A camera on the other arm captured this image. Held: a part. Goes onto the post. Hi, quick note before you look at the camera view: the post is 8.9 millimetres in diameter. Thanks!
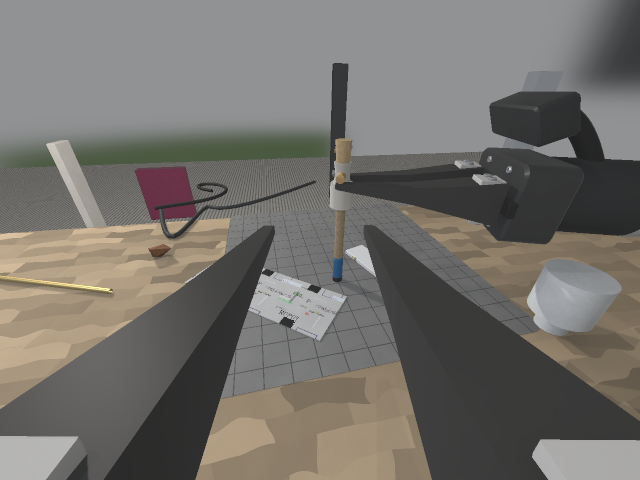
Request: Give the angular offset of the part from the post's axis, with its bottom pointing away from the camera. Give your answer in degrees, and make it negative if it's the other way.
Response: 0
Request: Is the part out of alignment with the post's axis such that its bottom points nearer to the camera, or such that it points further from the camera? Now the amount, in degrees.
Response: 0°
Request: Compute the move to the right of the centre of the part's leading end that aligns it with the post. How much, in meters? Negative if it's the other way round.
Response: 0.000
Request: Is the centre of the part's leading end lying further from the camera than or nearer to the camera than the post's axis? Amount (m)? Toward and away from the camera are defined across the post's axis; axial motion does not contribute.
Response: Can't tell exactly from this view: probably between 0.008 m nearer and 0.002 m further. I'd look again from closer, or from another side.
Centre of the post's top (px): (340, 209)
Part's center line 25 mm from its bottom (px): (342, 179)
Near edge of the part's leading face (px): (340, 210)
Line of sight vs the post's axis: 67°
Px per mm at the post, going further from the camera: 0.4
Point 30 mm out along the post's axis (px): (342, 177)
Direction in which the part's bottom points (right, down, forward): [-0.01, 0.87, 0.50]
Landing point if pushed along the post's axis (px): (340, 209)
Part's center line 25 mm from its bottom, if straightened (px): (342, 179)
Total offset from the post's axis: 0.000 m
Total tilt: 0°
